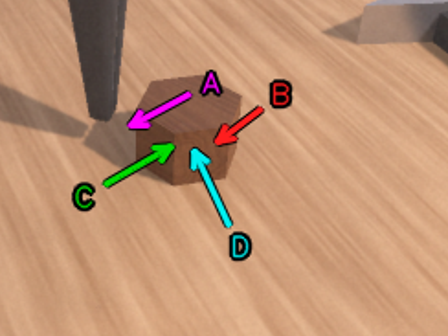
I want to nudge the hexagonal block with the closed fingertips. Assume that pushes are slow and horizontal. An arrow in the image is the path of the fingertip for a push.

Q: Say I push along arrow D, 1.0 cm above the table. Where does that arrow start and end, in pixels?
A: From (228, 224) to (194, 151)

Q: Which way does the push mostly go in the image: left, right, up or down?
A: up

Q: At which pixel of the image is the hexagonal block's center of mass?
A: (188, 129)

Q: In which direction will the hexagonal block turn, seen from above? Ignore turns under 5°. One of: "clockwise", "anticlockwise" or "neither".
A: neither
